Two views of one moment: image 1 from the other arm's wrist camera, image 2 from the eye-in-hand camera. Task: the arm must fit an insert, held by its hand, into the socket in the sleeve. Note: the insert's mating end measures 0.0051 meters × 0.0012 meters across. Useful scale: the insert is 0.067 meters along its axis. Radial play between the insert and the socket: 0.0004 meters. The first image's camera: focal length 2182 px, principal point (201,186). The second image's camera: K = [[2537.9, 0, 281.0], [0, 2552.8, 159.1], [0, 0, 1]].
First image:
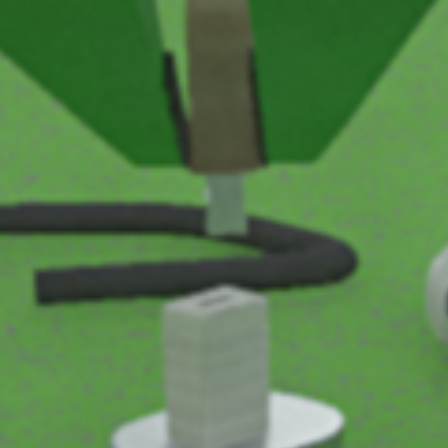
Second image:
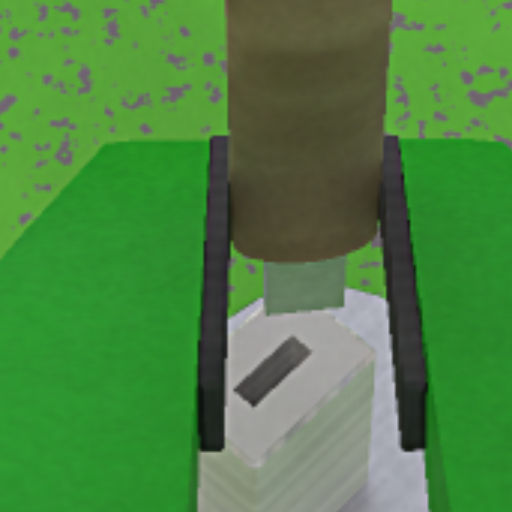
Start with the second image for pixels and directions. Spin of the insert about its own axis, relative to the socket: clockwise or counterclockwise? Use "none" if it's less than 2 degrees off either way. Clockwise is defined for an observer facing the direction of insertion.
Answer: Clockwise
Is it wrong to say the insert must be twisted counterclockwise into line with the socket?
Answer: No
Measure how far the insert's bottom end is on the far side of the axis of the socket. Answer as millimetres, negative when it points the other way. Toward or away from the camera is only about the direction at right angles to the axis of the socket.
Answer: -0.3
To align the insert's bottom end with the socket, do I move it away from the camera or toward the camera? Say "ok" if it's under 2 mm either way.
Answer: ok
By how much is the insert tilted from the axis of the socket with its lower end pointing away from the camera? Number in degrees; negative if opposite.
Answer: 0
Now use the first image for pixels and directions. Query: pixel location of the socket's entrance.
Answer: (214,300)
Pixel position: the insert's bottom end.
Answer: (226,233)
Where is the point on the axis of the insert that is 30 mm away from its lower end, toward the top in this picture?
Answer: (219,10)
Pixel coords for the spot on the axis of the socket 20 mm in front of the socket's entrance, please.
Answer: (209,155)
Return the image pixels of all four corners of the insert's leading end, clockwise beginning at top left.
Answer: (207,232), (245,231), (246,233), (208,235)
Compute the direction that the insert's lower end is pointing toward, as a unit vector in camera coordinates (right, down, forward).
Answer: [0.04, 0.98, 0.21]
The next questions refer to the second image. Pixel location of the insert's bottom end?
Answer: (303,303)
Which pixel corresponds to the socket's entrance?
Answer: (272,370)
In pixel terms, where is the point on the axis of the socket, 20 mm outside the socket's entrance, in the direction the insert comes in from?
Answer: (272,210)
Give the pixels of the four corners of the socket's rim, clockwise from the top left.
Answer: (232,389), (291,334), (312,352), (253,407)
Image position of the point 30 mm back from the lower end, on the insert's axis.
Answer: (308,22)
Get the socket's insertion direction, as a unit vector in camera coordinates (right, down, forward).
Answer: [0.00, 0.55, 0.83]
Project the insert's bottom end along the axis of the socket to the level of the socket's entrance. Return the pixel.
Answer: (302,375)
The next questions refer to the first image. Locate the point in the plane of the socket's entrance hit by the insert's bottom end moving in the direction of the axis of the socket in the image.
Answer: (229,301)
